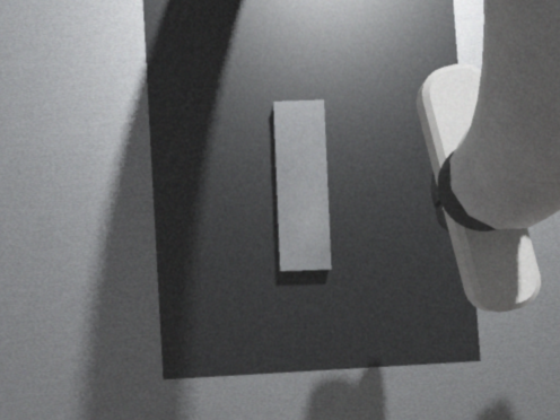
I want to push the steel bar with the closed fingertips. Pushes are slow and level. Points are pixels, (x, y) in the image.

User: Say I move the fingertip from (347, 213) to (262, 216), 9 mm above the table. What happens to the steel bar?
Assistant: It slides, and turns clockwise by about 45° (seen from above).
